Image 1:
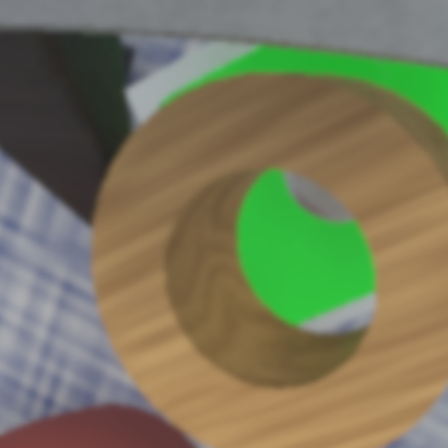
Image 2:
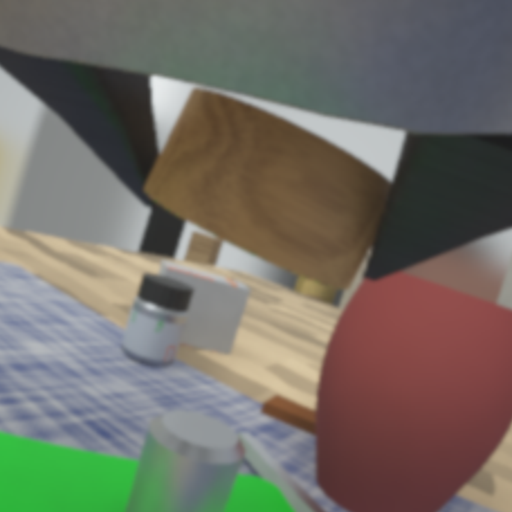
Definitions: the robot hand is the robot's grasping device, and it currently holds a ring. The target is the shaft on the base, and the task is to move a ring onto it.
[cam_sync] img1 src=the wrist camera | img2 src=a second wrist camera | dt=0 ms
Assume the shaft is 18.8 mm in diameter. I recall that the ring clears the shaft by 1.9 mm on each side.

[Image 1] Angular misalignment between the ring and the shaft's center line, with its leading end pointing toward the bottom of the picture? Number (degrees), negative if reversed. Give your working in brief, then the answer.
Leading end at [322, 244]
10 mm back along its center line: [295, 261]
If it were straight, that would be at [309, 267]
The difference has a component of 4.8 px toward the top of the picture
At about 8.78 px/mm, that's 4.8 / 8.78 = 0.5 mm
Its rear end leans asin(0.5 / 10) = 3° that way, so its leading end points toward the bottom of the picture
Answer: 3
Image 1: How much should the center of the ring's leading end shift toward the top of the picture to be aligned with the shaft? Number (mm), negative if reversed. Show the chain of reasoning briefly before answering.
Leading end at [322, 244], shaft at [336, 169]
Gap along the axis ≈ 36.2 mm
Pushed straight on, it lands at [353, 188]
Its miss has a component of 18.1 px toward the bottom of the picture
Scale that way ≈ 5.92 px/mm
Offset = 18.1 / 5.92 = 3.1 mm
Answer: 3.1
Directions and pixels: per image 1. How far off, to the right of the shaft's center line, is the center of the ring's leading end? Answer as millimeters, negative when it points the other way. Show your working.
Leading end at [322, 244], shaft at [336, 169]
Gap along the axis ≈ 36.2 mm
Pushed straight on, it lands at [353, 188]
Its miss has a component of 16.8 px to the right
Scale that way ≈ 6.01 px/mm
Offset = 16.8 / 6.01 = 2.8 mm
Answer: 2.8
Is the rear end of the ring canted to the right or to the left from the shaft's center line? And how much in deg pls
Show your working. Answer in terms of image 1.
Leading end at [322, 244]
10 mm back along its center line: [295, 261]
If it were straight, that would be at [309, 267]
The difference has a component of 14.0 px to the left
At about 9.04 px/mm, that's 14.0 / 9.04 = 1.5 mm
Its rear end leans asin(1.5 / 10) = 9° that way, so its leading end points to the right
Answer: left, 9°
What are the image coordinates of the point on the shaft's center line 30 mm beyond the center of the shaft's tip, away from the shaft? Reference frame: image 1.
[307, 208]
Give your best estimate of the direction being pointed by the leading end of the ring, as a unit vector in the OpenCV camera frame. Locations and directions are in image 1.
[0.31, -0.27, 0.91]
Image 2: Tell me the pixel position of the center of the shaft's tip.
[200, 428]
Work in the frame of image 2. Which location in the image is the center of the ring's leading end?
[247, 237]
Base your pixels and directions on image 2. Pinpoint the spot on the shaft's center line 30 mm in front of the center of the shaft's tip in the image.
[249, 275]
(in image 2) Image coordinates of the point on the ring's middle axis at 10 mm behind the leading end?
[271, 187]
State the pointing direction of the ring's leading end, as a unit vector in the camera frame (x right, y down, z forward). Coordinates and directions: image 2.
[-0.44, 0.89, 0.13]
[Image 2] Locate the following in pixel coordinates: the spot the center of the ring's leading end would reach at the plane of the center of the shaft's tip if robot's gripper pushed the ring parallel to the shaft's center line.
[190, 417]
